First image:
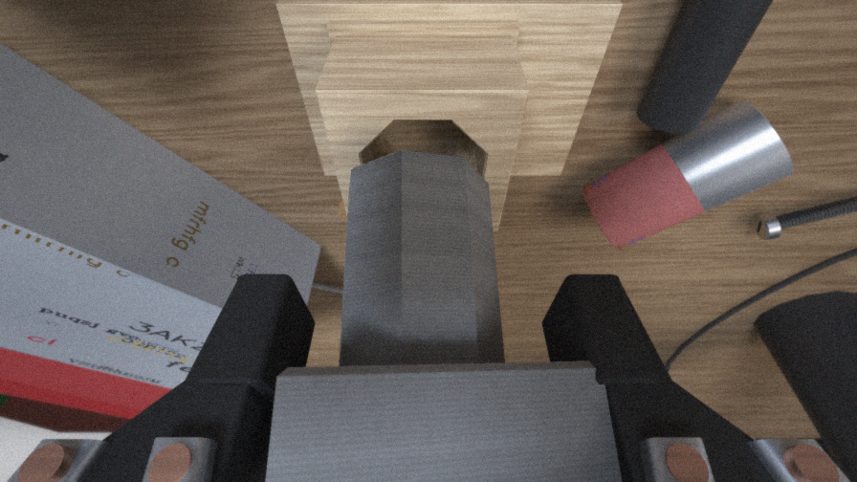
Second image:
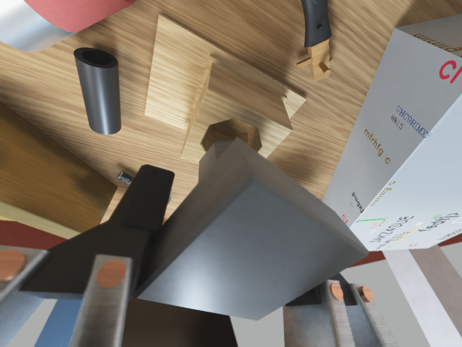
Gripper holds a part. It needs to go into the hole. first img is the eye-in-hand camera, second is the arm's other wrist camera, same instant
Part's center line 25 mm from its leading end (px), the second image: (237,198)
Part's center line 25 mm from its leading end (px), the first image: (418,299)
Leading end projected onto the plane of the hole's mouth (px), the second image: (229,152)
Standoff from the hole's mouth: 10 mm
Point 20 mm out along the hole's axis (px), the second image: (232,175)
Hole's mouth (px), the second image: (231,145)
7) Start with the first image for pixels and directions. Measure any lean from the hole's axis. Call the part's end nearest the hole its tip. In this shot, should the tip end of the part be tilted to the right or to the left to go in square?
It should be tilted to the right.
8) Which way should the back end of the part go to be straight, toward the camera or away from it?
Toward the camera, by 19°.
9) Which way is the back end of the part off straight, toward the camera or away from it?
Away from the camera, by 19°.
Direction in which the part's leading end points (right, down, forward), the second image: [-0.13, -0.54, 0.83]
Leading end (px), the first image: (416,186)
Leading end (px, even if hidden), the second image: (229,166)
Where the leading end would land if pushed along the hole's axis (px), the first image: (417,157)
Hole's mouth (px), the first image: (423,174)
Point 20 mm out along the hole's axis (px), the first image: (422,236)
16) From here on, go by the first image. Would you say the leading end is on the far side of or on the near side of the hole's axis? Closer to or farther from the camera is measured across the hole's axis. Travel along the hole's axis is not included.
Near side
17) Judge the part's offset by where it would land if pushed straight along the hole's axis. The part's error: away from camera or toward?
Toward the camera.
